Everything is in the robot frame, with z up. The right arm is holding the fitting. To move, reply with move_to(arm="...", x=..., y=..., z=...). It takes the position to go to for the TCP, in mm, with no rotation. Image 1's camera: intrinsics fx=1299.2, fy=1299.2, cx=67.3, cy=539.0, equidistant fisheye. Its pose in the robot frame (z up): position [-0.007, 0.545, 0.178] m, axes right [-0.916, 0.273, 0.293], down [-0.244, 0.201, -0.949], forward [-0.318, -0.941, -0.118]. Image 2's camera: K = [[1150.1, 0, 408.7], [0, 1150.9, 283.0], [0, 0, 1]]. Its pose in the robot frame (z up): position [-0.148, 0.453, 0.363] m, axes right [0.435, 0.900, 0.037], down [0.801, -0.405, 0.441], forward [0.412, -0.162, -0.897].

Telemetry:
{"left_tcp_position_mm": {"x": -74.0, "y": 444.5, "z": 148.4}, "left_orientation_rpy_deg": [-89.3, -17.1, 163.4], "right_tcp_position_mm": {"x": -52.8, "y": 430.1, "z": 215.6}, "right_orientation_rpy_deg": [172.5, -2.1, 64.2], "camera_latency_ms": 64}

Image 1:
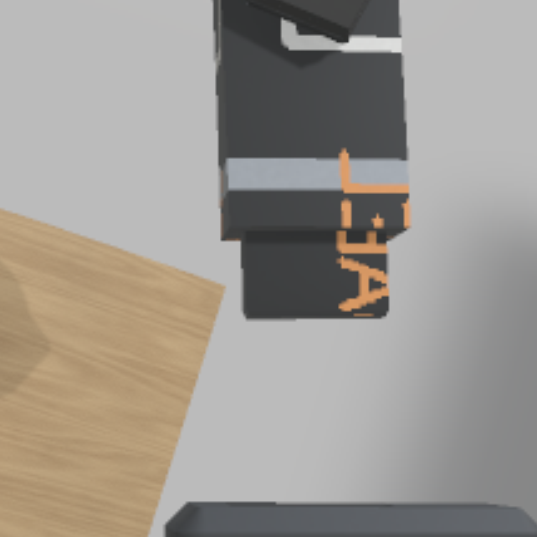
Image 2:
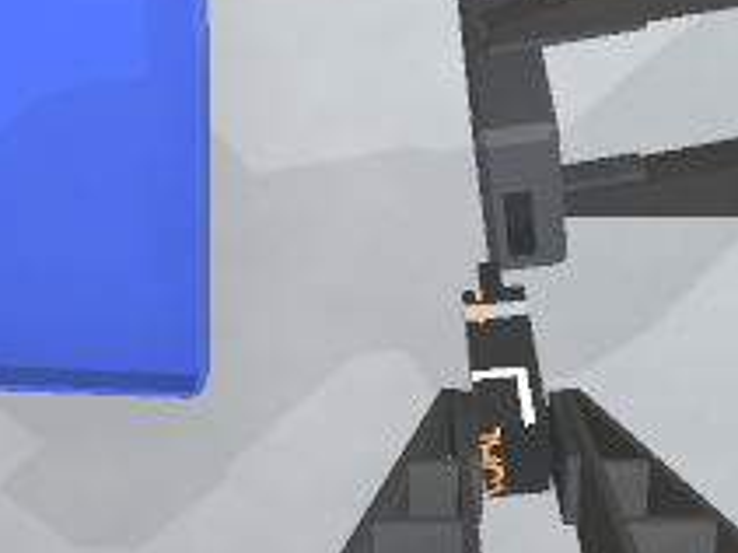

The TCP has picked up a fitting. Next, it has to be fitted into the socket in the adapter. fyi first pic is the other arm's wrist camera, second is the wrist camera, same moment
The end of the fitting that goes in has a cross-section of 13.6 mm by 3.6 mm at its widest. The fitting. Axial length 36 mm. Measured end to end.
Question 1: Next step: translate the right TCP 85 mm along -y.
move_to(arm="right", x=-52.8, y=345.1, z=215.6)
